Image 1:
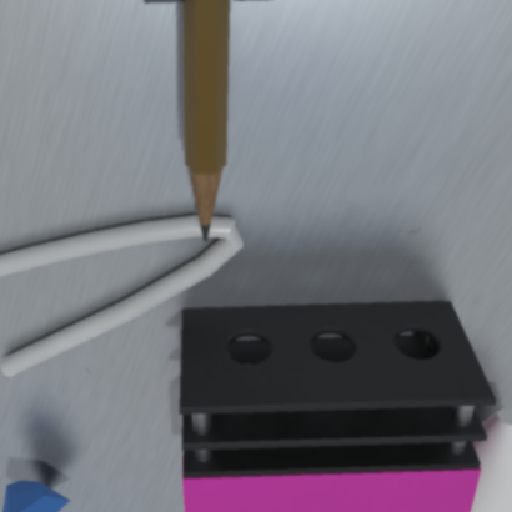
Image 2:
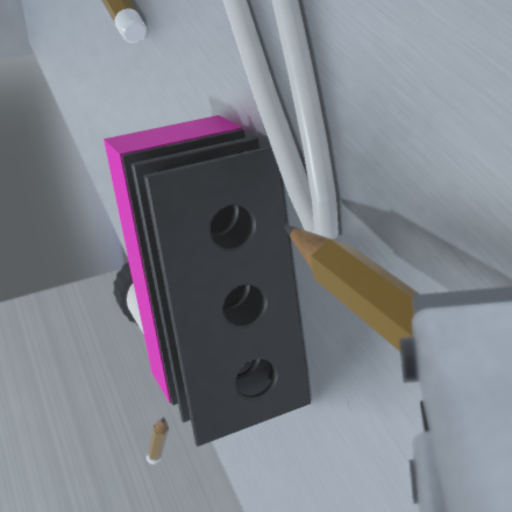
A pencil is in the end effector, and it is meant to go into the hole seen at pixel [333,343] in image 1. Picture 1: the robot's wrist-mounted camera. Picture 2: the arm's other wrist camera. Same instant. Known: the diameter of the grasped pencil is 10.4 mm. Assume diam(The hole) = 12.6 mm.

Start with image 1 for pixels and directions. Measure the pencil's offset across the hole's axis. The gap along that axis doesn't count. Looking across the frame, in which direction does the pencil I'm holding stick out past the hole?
To the left.

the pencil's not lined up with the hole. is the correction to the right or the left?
to the right

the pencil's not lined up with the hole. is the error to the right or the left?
to the left

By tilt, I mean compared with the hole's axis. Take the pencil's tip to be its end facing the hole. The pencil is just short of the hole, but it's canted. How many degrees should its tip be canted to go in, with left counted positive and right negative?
-1.8°

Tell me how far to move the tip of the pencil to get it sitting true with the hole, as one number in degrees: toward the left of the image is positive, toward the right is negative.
-1.8°

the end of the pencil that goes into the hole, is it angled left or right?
left
